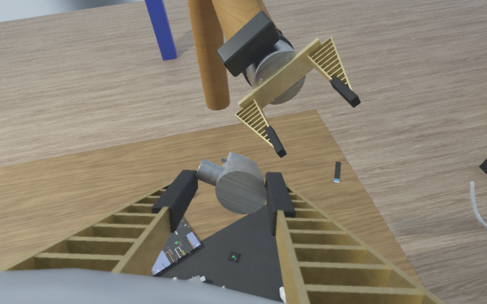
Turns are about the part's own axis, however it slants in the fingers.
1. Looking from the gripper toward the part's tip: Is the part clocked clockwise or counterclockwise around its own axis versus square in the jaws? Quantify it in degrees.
clockwise, 22 deg
